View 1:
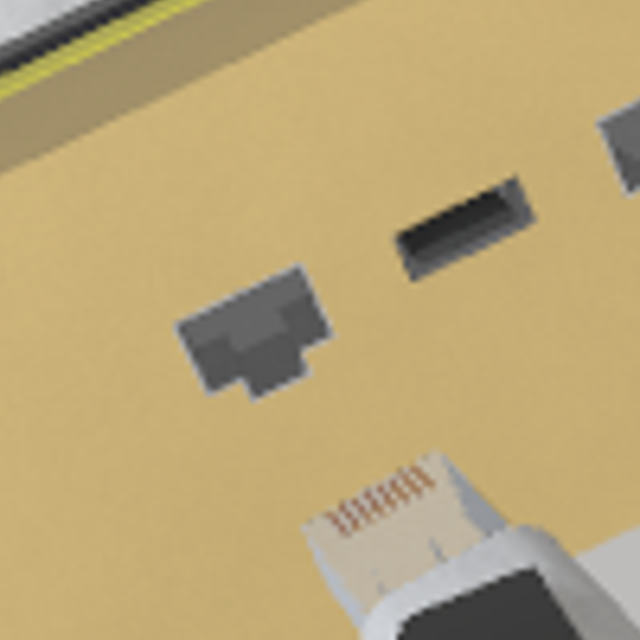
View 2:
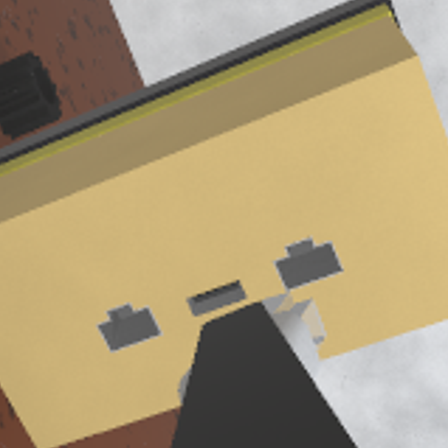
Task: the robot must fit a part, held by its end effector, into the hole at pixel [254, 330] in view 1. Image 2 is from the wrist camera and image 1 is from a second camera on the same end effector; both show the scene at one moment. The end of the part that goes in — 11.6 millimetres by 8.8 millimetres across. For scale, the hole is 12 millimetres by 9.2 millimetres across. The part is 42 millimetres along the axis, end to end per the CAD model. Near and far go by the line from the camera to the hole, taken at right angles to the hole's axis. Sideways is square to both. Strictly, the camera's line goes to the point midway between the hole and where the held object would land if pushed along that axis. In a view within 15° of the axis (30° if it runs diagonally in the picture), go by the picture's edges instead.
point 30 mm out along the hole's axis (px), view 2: (316, 337)
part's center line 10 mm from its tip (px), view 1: (438, 587)
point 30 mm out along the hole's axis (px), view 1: (298, 433)
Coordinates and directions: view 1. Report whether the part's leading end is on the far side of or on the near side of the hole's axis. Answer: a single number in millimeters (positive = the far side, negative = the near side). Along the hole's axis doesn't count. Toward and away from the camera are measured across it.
+6.9
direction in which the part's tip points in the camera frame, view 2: [0.34, -0.23, 0.91]
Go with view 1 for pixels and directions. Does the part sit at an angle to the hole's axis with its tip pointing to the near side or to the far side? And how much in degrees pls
near side, 14 degrees
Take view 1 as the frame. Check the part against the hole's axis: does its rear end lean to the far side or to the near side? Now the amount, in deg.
far side, 14 degrees
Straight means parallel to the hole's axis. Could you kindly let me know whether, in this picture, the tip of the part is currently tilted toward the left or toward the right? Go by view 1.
The tip is tilted toward the left.
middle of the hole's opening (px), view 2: (308, 266)
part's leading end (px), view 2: (287, 324)
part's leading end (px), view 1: (383, 519)
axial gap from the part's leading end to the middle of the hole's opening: 35.5 mm
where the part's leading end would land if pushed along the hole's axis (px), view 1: (316, 384)
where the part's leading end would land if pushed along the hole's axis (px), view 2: (282, 242)
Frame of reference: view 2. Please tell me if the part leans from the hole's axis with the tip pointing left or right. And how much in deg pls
Can't tell exactly from this view: somewhere between 7 degrees right and 35 degrees right. A closer look or another angle would help.
